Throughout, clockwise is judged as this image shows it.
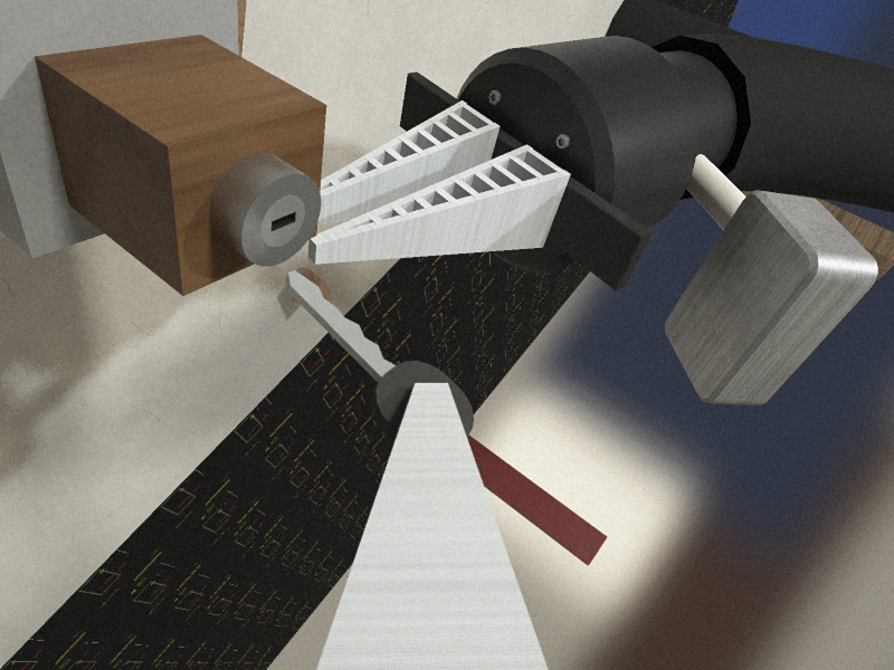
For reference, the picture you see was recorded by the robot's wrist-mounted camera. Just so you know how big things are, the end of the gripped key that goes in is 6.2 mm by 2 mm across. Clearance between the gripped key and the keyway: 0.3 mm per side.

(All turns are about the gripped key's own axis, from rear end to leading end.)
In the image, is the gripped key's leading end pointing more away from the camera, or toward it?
Away
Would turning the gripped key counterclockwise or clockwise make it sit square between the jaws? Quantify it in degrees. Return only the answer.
Counterclockwise, 5°
